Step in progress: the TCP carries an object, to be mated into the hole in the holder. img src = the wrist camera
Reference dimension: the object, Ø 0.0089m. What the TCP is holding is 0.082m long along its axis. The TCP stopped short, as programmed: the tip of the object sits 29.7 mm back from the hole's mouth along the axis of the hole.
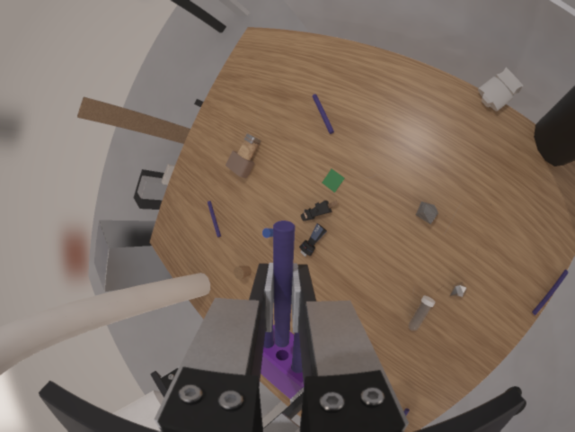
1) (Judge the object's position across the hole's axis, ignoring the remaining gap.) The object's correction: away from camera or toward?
Away from the camera.

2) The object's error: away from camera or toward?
Toward the camera.

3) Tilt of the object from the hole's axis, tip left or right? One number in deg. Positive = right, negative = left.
0
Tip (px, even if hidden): (282, 341)
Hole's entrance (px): (282, 355)
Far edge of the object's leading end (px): (282, 336)
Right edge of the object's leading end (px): (288, 342)
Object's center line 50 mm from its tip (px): (282, 284)
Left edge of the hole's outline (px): (275, 355)
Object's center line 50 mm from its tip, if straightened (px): (282, 284)
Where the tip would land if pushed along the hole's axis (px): (281, 363)
